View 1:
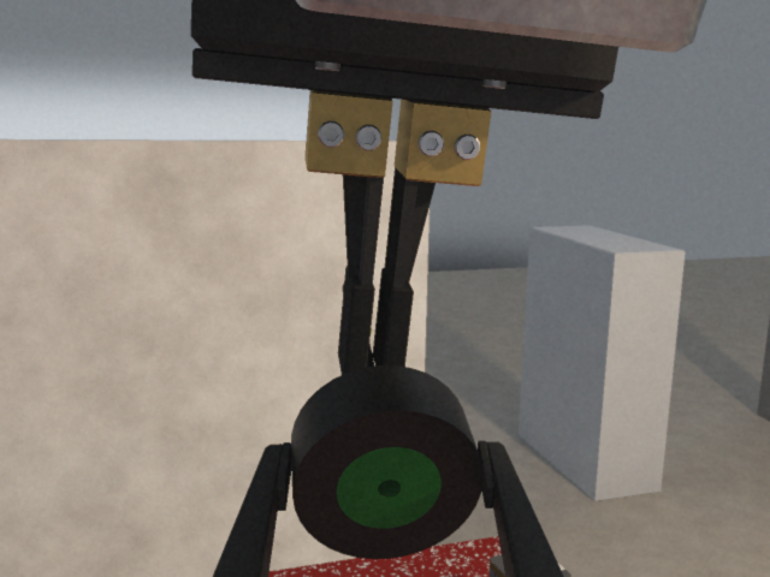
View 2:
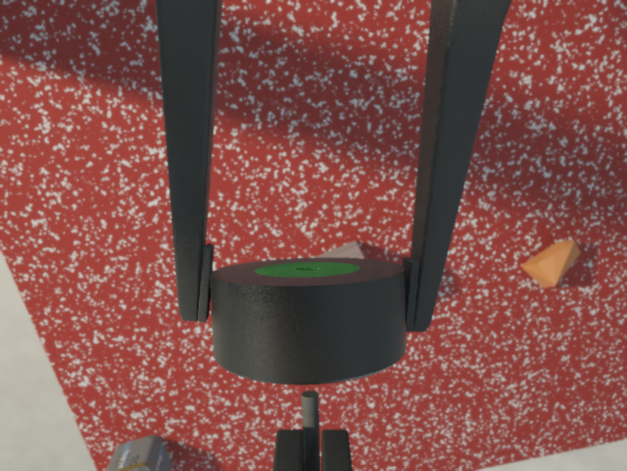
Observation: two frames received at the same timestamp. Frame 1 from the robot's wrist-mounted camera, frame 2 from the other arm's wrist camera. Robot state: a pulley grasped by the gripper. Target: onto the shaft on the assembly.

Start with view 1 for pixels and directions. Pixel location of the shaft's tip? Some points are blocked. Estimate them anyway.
[375, 410]
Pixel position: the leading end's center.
[379, 437]
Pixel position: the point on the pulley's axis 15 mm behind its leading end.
[388, 483]
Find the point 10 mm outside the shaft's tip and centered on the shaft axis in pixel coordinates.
[380, 437]
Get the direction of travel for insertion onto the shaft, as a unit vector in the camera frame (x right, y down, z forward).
[-0.12, -0.45, 0.88]
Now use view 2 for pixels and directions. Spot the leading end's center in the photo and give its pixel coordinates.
[309, 349]
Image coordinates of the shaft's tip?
[310, 393]
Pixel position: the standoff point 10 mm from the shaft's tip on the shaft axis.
[308, 346]
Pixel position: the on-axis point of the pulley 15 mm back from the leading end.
[307, 276]
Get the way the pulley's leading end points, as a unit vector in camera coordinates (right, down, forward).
[0.03, 1.00, 0.07]
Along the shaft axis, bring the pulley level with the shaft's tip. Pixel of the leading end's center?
[310, 392]
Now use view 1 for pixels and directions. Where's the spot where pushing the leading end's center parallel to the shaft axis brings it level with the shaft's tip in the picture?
[374, 412]
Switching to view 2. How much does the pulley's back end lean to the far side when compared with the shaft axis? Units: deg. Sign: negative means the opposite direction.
1
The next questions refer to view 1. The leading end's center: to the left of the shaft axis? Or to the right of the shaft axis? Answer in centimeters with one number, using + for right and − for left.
-0.03
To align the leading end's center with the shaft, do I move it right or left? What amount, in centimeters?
right, 0.03 cm
